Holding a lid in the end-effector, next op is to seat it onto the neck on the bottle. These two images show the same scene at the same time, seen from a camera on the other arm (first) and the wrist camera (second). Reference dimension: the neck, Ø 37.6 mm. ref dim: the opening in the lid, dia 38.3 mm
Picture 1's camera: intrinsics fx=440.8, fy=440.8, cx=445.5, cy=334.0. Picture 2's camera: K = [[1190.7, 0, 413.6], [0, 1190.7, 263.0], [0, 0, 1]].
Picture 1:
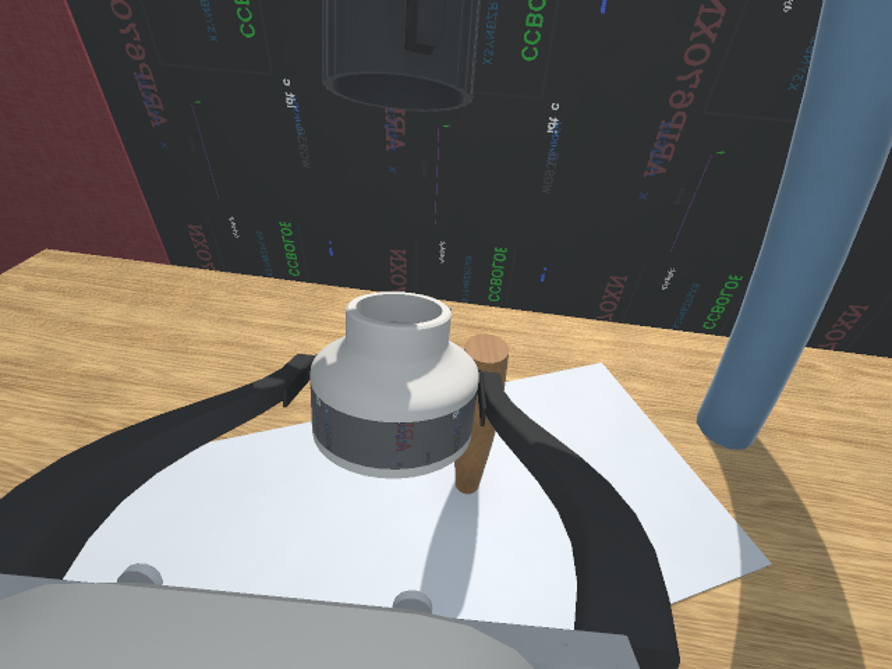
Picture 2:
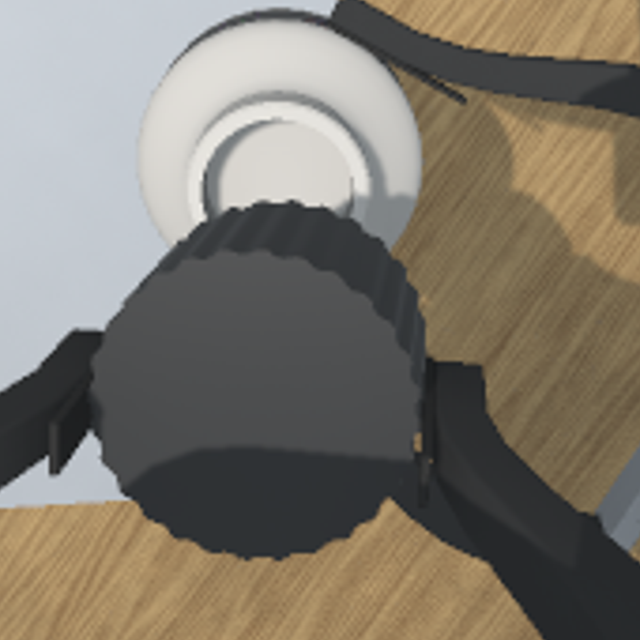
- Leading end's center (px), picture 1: x=399, y=94
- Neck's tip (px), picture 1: x=399, y=307
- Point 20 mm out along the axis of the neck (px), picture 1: x=402, y=252
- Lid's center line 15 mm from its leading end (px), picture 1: x=401, y=35
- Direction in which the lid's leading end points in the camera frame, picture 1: [-0.07, 0.96, 0.27]
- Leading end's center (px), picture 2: x=284, y=338
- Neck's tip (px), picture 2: x=278, y=194
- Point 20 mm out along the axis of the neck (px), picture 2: x=276, y=222
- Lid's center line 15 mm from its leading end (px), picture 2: x=269, y=374
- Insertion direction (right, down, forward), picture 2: [-0.08, -0.32, 0.94]
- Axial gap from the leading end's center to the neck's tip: 67 mm
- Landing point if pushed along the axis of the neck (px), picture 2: x=290, y=214
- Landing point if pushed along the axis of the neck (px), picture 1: x=390, y=310
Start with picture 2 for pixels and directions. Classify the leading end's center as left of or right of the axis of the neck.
Right
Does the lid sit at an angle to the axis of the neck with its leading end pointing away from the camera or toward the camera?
Away
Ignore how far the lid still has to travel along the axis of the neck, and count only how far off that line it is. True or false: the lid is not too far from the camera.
False
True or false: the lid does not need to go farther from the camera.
True
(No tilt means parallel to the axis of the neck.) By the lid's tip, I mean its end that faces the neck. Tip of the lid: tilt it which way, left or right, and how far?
7.3° to the left
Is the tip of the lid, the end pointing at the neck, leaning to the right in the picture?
Yes
